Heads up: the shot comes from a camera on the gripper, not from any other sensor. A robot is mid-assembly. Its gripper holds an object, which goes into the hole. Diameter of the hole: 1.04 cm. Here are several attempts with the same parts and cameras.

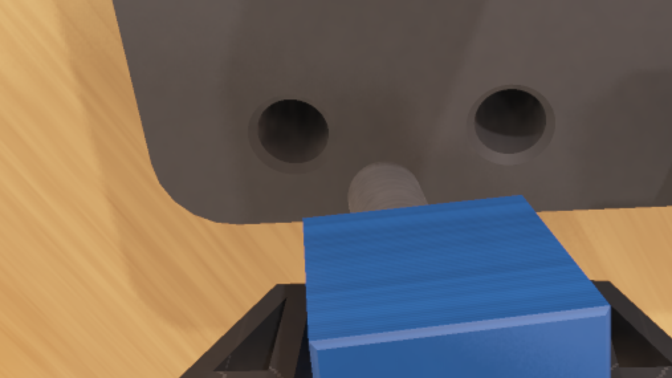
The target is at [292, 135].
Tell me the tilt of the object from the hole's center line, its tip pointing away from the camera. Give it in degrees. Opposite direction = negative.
15
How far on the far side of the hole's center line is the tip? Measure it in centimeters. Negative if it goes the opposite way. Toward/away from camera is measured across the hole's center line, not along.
0.2
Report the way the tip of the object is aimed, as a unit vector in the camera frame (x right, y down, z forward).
[-0.13, -0.33, 0.93]

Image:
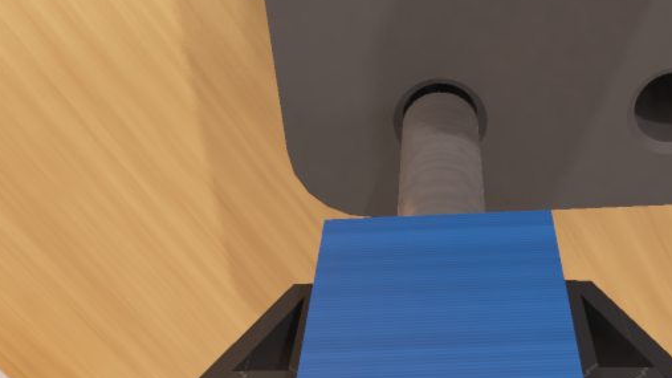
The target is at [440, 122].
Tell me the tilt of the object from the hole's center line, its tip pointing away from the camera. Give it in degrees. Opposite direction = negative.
0
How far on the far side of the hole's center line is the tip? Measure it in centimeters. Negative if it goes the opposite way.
0.0
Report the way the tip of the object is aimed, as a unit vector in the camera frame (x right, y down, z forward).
[0.01, -0.56, 0.83]

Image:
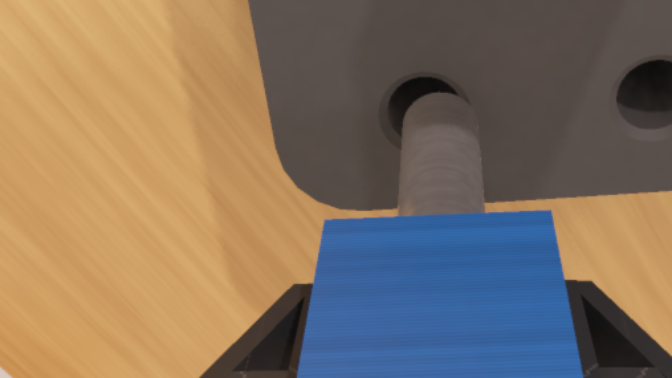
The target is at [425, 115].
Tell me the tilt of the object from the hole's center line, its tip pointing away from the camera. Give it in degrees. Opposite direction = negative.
0
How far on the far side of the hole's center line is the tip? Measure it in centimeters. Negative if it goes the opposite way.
0.0
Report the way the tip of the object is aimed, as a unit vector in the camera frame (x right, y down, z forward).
[0.01, -0.56, 0.83]

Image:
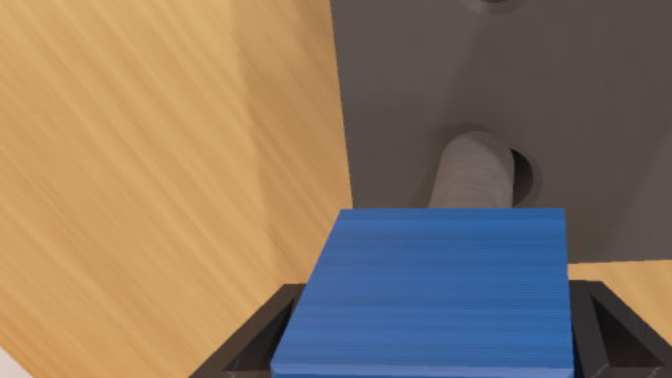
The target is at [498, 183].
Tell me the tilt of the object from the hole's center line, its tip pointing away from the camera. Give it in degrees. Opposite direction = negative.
9
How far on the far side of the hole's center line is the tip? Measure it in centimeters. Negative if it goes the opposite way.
-0.6
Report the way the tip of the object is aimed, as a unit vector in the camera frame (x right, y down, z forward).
[0.10, -0.43, 0.90]

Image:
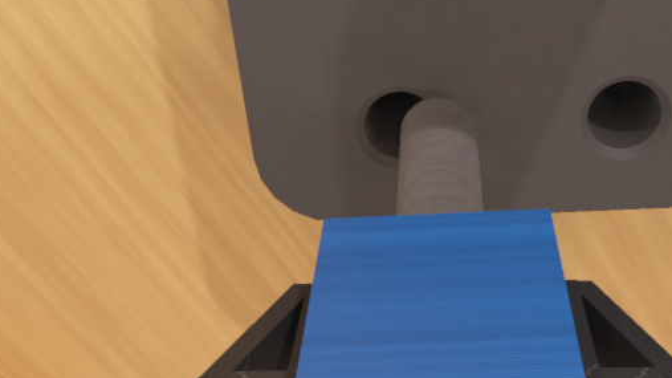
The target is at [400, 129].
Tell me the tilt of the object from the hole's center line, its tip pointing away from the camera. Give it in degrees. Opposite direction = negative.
0
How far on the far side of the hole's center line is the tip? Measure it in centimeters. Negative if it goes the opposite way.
-0.2
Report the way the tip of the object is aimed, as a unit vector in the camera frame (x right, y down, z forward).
[0.00, -0.54, 0.84]
